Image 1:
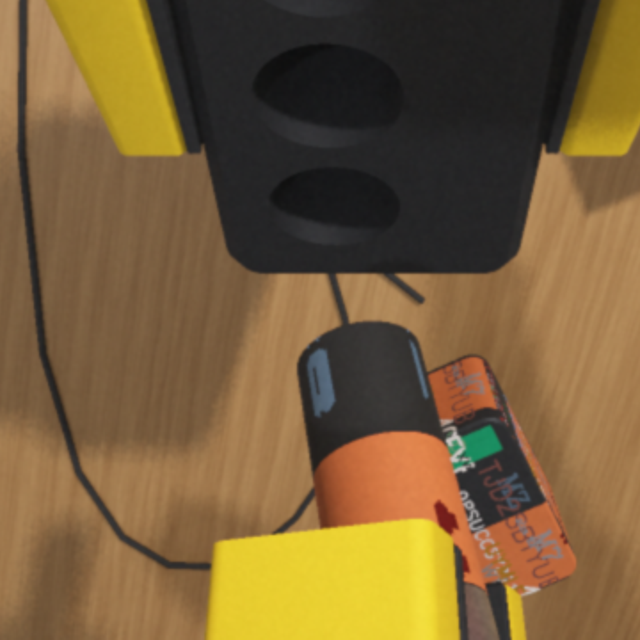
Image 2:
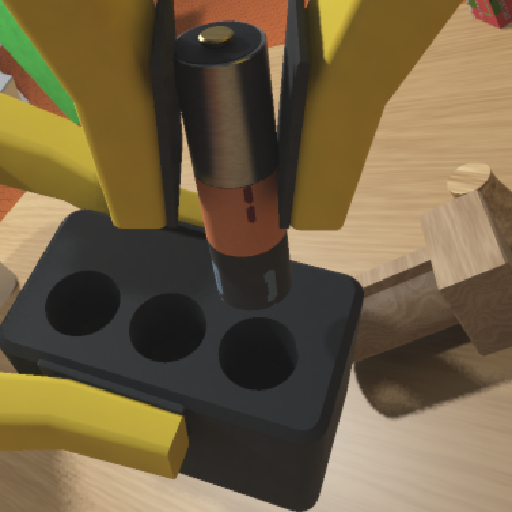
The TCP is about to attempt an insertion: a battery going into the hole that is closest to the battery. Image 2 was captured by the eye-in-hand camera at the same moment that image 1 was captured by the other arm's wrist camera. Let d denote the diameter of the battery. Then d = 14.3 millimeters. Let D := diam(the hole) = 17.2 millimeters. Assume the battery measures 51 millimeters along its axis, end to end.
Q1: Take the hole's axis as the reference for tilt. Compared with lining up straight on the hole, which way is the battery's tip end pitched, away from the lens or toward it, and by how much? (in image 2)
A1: Toward the lens, 12.8°
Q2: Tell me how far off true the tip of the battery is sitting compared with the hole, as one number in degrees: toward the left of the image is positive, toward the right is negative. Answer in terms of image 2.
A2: -3.6°
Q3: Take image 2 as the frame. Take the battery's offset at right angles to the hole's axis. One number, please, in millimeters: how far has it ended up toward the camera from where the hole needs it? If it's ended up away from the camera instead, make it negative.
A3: -3.6 mm
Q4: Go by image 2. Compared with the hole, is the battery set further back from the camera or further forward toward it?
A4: Further back
